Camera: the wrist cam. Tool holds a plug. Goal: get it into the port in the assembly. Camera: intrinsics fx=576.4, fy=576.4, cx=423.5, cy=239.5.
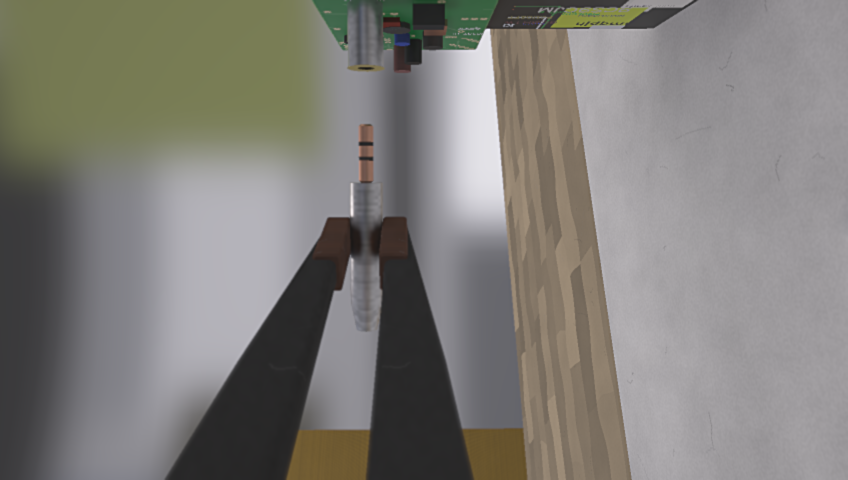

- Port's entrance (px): [366, 68]
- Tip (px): [365, 124]
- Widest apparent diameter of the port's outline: 17 px
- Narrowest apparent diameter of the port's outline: 3 px
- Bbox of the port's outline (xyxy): [357, 66, 374, 69]
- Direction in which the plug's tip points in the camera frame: [0.01, -0.99, -0.13]
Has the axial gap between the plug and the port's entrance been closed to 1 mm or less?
No
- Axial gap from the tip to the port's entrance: 13.7 mm
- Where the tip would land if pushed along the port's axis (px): [365, 65]
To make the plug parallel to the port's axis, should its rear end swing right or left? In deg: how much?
Right, 1°
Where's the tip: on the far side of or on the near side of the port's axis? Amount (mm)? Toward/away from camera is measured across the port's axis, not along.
Near side, 3.4 mm
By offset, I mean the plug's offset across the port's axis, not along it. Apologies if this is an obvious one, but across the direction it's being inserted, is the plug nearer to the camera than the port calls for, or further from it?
nearer
